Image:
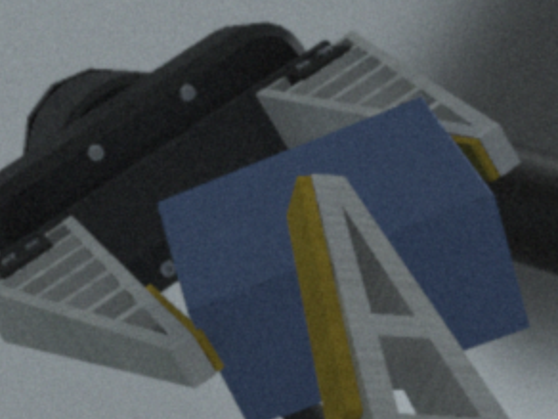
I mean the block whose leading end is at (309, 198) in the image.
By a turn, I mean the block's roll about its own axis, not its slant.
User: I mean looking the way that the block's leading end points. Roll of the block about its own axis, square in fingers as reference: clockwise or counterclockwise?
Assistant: Counterclockwise
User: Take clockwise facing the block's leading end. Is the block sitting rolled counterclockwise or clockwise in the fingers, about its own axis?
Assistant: Clockwise
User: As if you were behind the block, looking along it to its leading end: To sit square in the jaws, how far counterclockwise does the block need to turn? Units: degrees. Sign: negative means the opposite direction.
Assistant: -18
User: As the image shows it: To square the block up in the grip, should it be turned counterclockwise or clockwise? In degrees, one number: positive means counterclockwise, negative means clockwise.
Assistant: +18
